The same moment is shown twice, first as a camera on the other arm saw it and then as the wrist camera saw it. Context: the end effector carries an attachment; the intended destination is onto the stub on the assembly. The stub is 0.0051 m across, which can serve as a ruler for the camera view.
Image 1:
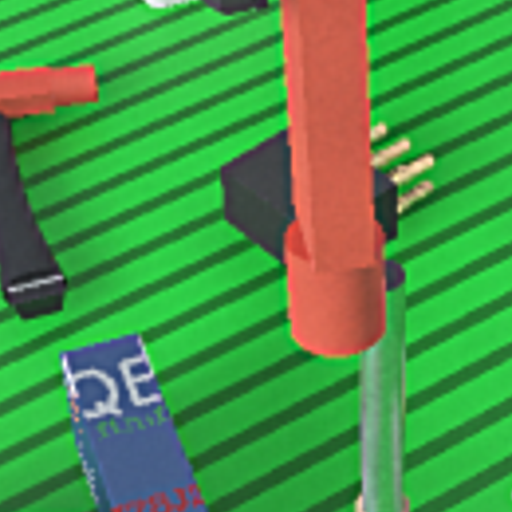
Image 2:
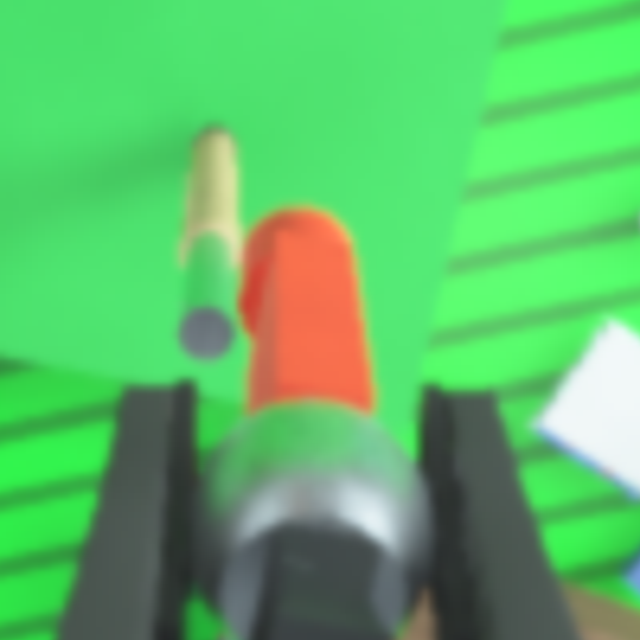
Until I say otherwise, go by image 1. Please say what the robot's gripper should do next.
Tilt the attachment's tail end 7° toward the viewer, pivoting on its leading end. Move the attachment 5 mm to the right and 9 mm away from the viewer. Then slide it straight on.
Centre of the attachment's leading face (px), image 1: (338, 328)
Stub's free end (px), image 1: (382, 275)
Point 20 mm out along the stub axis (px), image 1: (381, 129)
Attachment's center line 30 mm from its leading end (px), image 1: (325, 74)
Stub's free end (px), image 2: (206, 334)
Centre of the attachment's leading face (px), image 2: (296, 260)
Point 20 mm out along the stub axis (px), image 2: (204, 394)
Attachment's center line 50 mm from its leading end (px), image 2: (310, 525)
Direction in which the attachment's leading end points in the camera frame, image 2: [0.01, -0.33, 0.94]
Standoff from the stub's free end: 1 mm
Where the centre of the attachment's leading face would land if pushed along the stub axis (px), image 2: (296, 257)
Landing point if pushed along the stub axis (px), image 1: (339, 338)
